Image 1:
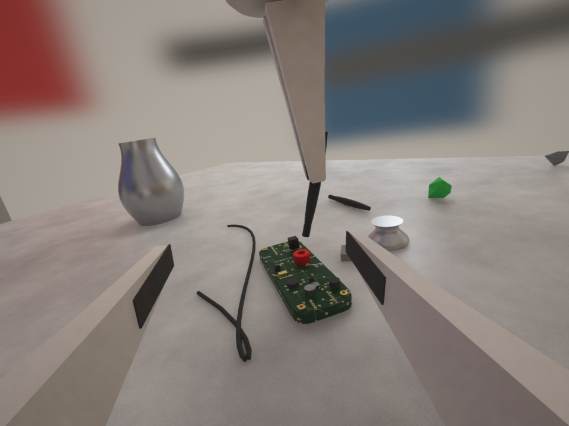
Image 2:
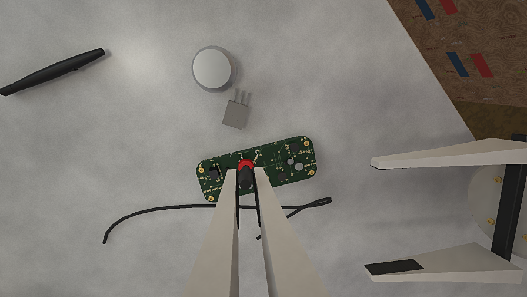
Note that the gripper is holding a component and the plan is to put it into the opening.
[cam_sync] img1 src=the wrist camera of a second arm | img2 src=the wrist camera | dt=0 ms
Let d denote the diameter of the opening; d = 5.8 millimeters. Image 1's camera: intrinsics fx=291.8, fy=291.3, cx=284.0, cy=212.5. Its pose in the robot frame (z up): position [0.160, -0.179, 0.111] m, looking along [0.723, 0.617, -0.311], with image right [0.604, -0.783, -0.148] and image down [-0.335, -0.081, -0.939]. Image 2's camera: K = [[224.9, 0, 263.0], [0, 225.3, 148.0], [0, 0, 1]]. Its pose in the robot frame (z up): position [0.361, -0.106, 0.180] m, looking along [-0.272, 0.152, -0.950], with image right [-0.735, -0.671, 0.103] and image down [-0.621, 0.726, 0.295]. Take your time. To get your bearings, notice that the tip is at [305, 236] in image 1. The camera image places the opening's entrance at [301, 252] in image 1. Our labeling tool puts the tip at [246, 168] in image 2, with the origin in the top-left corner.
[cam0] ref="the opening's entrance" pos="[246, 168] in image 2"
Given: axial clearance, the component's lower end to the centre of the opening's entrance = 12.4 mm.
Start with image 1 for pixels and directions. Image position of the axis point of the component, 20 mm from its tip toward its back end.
[310, 209]

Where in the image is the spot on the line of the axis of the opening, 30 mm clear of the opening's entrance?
[295, 214]

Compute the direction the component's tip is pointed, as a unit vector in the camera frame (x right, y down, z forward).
[-0.15, 0.95, 0.26]

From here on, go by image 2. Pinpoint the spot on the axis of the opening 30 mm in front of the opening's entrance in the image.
[247, 185]

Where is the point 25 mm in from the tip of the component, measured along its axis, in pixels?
[245, 172]

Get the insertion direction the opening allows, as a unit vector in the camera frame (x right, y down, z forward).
[-0.10, -0.29, 0.95]

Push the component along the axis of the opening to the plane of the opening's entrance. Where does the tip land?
[245, 162]

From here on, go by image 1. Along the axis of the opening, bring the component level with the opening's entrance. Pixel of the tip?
[307, 251]

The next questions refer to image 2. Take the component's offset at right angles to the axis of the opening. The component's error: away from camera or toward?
Toward the camera.

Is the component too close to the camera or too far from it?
Too close

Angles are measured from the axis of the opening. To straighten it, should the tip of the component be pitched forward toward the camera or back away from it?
The tip should be pitched forward toward the camera.

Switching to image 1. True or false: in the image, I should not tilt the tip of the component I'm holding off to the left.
True

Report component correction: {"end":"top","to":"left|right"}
{"end":"top","to":"left"}
